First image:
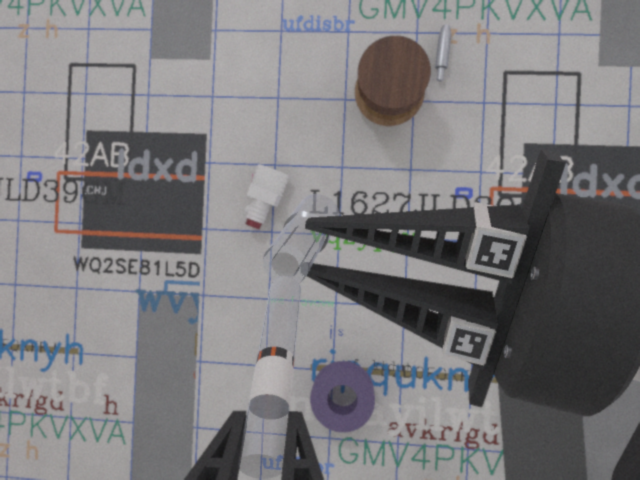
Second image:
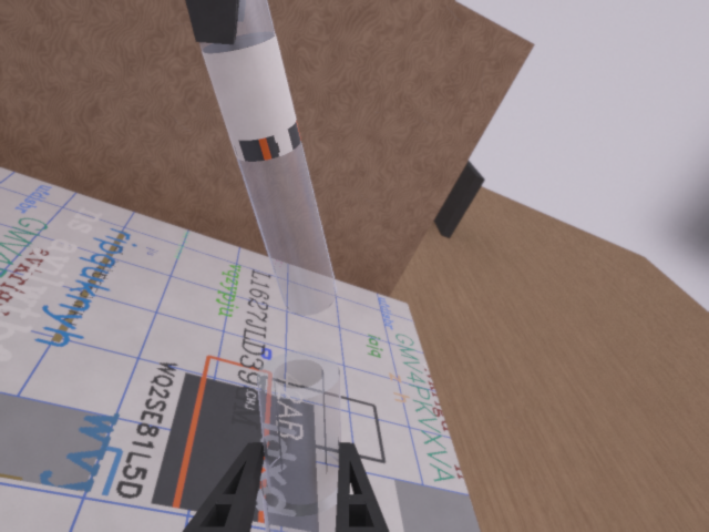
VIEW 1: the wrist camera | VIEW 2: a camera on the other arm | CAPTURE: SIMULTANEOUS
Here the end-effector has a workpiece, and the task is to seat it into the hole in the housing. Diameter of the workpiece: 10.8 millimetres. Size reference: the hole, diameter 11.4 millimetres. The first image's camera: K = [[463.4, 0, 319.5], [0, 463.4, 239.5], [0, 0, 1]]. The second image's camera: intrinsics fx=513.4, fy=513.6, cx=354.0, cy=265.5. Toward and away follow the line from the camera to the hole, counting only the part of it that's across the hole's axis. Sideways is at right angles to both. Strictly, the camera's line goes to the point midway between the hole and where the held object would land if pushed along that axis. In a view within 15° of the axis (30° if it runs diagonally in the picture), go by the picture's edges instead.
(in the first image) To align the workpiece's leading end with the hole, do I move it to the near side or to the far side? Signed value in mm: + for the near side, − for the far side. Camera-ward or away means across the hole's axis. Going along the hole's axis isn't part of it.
-6.6

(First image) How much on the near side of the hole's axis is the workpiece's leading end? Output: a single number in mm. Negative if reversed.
6.6

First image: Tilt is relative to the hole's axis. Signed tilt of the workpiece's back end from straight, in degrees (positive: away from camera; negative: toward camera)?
+4°

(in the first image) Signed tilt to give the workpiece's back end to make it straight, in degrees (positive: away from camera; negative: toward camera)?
-4°

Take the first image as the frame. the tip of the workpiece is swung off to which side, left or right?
left
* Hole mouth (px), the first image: [285, 265]
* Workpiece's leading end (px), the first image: [285, 286]
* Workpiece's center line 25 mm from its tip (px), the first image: [278, 340]
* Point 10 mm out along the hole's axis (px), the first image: [277, 277]
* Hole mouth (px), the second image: [298, 373]
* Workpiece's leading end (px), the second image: [311, 299]
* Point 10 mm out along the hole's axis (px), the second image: [296, 335]
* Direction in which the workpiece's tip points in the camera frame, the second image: [0.17, 0.80, 0.57]
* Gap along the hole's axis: 22.2 mm
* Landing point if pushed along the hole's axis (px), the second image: [315, 391]
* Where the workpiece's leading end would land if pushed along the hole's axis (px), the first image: [302, 259]
